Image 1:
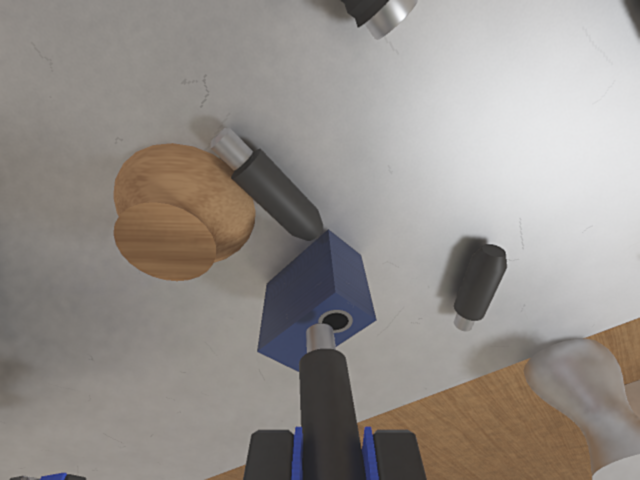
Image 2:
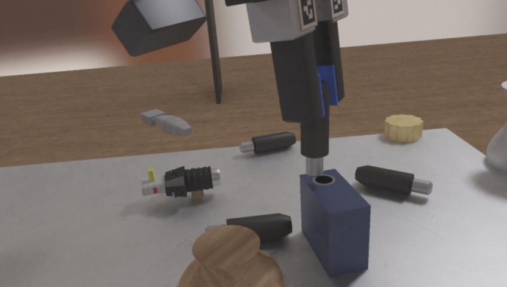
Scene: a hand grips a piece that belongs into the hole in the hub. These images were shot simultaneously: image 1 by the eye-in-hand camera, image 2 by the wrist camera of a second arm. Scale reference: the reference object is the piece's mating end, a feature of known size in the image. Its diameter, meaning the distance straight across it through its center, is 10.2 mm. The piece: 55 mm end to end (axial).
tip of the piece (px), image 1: [319, 329]
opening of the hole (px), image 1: [335, 321]
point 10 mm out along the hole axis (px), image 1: [337, 343]
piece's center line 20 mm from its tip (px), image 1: [324, 379]
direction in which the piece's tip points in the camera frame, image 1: [-0.08, -0.58, 0.81]
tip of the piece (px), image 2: [314, 174]
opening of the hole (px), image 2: [323, 179]
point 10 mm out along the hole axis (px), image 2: [323, 164]
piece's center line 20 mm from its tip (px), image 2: [314, 142]
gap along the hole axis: 5.8 mm
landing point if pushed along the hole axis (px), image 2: [314, 183]
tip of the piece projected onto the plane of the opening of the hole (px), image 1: [318, 317]

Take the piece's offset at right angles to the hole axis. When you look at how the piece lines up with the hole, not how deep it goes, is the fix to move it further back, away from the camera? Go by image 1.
Yes

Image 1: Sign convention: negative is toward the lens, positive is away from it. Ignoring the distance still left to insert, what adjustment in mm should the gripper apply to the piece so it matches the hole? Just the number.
3.3

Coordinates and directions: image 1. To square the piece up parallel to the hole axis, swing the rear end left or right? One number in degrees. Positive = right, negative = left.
-3

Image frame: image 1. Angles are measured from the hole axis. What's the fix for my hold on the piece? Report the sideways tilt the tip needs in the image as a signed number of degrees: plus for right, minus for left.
3°

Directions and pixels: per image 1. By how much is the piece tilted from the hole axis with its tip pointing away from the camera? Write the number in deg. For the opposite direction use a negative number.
0

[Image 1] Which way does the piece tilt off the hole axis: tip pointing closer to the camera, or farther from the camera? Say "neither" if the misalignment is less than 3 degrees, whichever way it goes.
neither

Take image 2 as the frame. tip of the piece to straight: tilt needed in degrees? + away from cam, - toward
+2°
